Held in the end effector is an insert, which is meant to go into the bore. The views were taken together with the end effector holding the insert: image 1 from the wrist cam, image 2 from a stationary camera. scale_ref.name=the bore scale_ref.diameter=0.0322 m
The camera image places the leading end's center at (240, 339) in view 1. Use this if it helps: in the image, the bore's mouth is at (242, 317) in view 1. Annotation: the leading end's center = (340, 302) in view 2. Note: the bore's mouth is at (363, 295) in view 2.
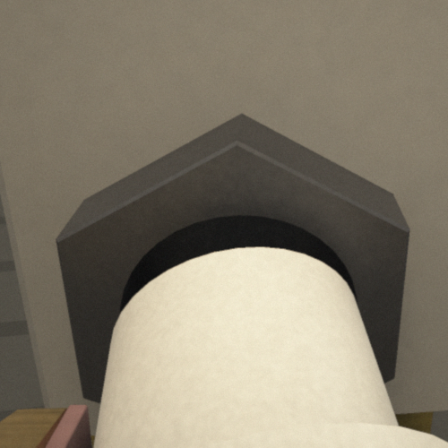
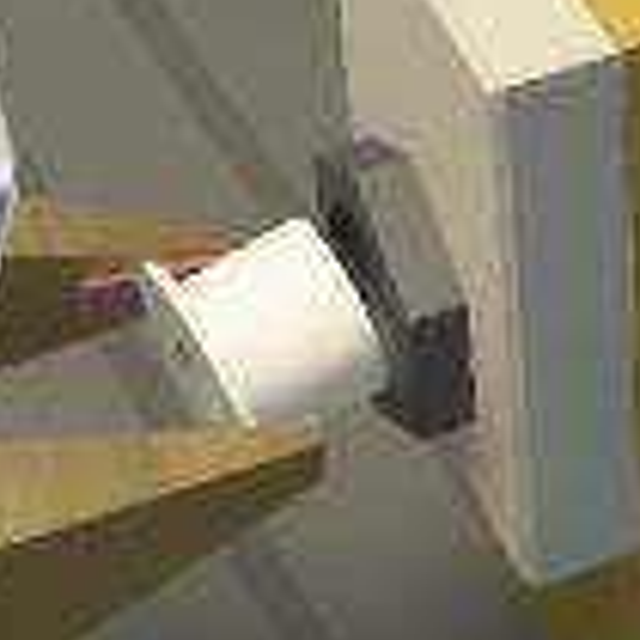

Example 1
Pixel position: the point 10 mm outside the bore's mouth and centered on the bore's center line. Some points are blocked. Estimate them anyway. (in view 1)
(237, 375)
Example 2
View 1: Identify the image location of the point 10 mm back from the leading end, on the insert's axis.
(247, 413)
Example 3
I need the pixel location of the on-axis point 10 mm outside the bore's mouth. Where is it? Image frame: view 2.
(306, 313)
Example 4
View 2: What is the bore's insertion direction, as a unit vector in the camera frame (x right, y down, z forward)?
[0.91, -0.23, 0.33]
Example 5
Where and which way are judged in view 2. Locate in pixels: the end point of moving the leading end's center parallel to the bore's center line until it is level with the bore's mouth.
(363, 295)
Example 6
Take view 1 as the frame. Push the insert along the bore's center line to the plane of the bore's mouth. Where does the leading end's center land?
(242, 317)
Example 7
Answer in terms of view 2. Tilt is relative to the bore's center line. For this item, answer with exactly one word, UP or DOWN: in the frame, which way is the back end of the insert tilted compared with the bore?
DOWN
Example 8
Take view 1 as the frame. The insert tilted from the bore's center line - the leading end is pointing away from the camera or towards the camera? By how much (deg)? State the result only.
towards, 8 degrees
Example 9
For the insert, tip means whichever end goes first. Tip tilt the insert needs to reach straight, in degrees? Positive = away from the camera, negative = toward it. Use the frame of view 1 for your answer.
+8°
